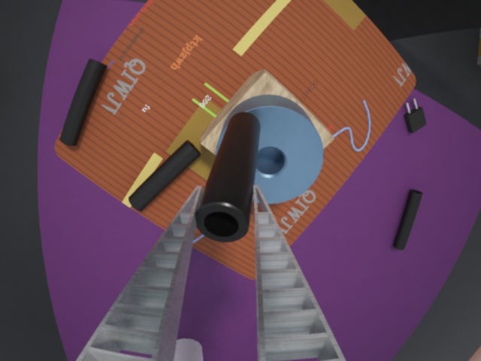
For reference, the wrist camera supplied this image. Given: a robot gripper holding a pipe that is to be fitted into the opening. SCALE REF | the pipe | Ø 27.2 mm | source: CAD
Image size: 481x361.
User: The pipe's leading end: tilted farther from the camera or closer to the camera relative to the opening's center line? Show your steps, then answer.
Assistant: If it were straight, the pipe would be seen about 20° from end-on
It's seen about 24° from end-on
Its rear end leans 24 - 20 = 4° farther from the camera, so its leading end points closer to the camera
Final answer: closer
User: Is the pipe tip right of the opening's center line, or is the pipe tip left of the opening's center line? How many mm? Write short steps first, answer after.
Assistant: Leading end at (244, 127), opening at (269, 162)
Gap along the axis ≈ 9.4 mm
Pushed straight in, it lands at (244, 123)
Its miss has a component of 24.2 px left
Scale that way ≈ 1.12 px/mm
Offset = 24.2 / 1.12 = 21.6 mm
Final answer: left, 21.6 mm
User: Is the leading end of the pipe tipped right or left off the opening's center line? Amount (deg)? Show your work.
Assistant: Leading end at (244, 127)
50 mm back along its center line: (237, 156)
If it were straight, that would be at (241, 151)
The difference has a component of 4.8 px left
At about 1.49 px/mm, that's 4.8 / 1.49 = 3.2 mm
Its rear end leans asin(3.2 / 50) = 4° that way, so its leading end points right
Final answer: right, 4 degrees
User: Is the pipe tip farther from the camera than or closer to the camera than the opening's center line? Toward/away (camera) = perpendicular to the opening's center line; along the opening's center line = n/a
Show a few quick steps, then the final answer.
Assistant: Leading end at (244, 127), opening at (269, 162)
Gap along the axis ≈ 9.4 mm
Pushed straight in, it lands at (244, 123)
Its miss has a component of 39.7 px closer to the camera
Scale that way ≈ 1.03 px/mm
Offset = 39.7 / 1.03 = 38.5 mm
Final answer: closer
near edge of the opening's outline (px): (269, 148)
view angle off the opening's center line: 27 degrees
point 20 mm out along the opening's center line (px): (270, 173)
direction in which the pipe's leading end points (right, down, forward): [0.11, -0.58, 0.81]
